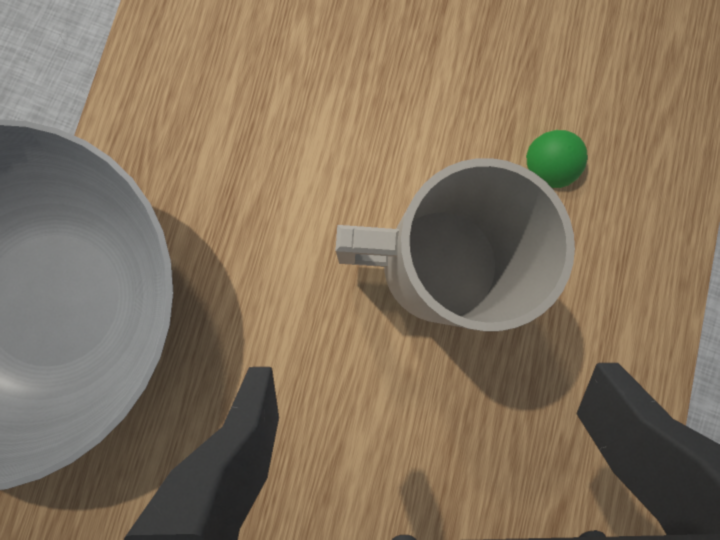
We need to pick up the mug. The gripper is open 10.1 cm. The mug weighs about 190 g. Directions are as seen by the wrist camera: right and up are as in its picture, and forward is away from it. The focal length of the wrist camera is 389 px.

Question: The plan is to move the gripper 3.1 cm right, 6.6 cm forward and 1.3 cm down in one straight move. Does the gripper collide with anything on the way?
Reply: No.
